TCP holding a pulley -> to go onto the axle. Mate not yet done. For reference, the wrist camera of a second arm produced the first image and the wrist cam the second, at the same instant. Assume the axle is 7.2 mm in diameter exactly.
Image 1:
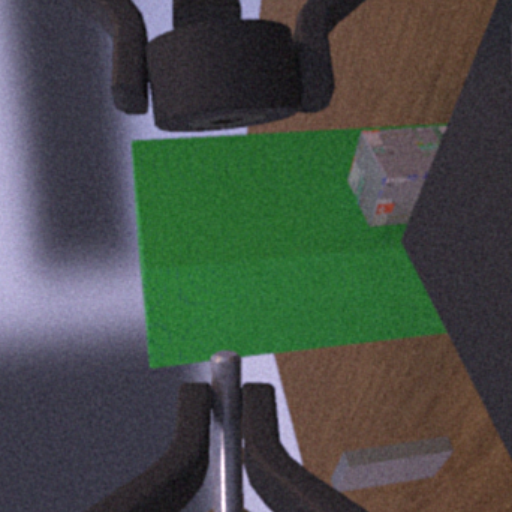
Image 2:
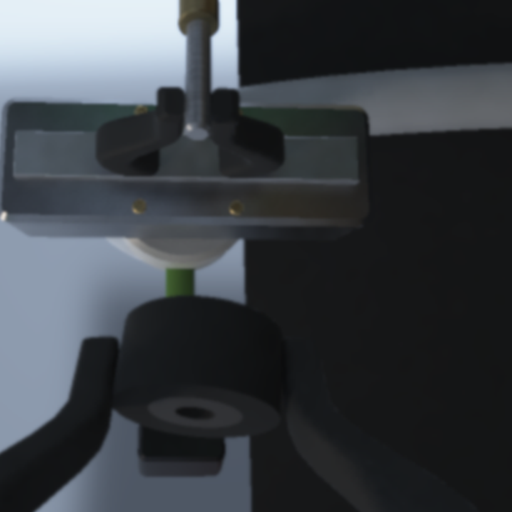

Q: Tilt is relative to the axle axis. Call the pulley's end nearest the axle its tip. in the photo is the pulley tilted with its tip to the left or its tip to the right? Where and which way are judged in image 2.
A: right

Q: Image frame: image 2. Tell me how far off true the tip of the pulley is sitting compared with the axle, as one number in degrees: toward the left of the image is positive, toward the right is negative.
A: -5°

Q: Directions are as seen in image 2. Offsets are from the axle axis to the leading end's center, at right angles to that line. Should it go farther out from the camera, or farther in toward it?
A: Farther out from the camera, 2 mm.

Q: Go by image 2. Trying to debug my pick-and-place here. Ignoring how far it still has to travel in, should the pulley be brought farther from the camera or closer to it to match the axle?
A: Farther

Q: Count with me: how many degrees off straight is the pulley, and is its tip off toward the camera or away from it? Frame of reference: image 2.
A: 2 degrees, away from the camera.

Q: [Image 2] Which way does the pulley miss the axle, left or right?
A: right
